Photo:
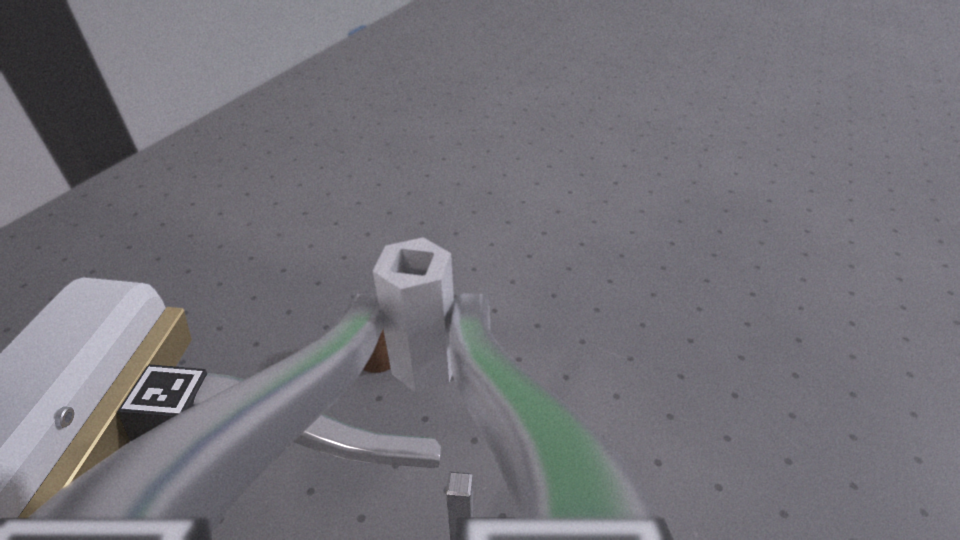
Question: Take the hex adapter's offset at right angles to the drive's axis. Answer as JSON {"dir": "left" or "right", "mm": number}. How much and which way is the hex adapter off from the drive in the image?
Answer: {"dir": "left", "mm": 5.8}
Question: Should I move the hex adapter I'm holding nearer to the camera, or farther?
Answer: I should move it nearer.
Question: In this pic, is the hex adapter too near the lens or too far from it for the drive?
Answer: Too far
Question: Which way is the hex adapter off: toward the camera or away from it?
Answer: Away from the camera, 6.4 mm.
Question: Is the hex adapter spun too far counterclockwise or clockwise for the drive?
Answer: Clockwise
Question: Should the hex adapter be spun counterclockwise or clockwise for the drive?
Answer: Counterclockwise
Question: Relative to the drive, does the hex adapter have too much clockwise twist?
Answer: Yes.
